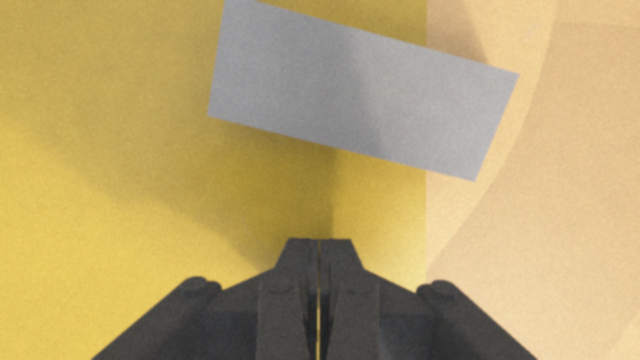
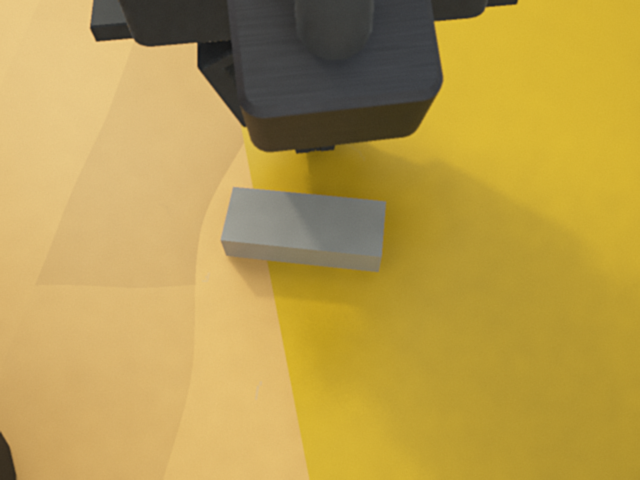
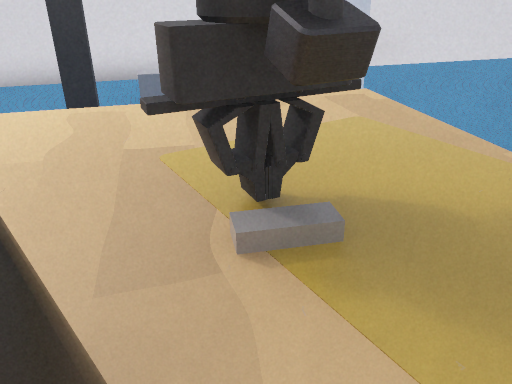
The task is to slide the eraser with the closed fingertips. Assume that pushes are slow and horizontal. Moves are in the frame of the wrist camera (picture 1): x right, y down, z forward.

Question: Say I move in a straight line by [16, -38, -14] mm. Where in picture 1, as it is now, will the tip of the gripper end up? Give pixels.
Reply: [394, 120]

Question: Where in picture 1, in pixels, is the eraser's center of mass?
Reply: [357, 91]

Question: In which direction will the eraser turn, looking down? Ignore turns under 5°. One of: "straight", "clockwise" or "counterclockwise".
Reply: counterclockwise

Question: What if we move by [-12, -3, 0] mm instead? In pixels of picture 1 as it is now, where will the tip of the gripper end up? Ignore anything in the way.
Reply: [272, 269]

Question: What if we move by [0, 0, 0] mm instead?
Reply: [319, 281]
